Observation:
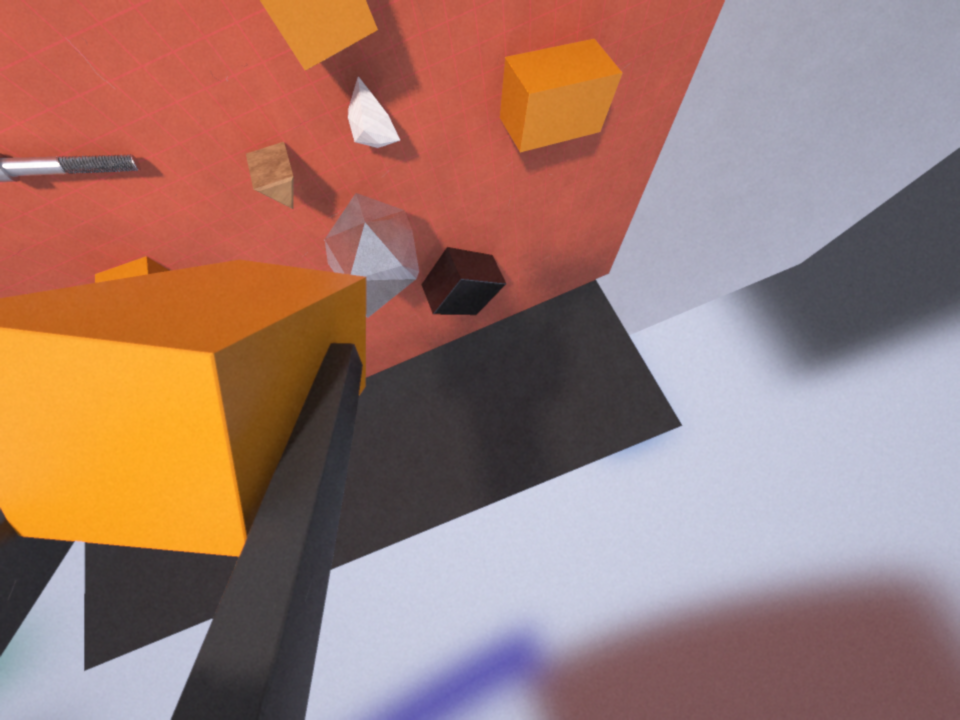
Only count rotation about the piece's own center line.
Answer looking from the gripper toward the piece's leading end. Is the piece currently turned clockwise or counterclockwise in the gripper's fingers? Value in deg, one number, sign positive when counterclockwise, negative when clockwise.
-6.8
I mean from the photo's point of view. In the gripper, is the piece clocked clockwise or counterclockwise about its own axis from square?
Clockwise
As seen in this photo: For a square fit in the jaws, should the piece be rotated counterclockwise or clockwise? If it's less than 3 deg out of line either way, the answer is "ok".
Counterclockwise
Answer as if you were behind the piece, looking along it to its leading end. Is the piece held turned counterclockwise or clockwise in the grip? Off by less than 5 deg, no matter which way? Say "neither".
Clockwise
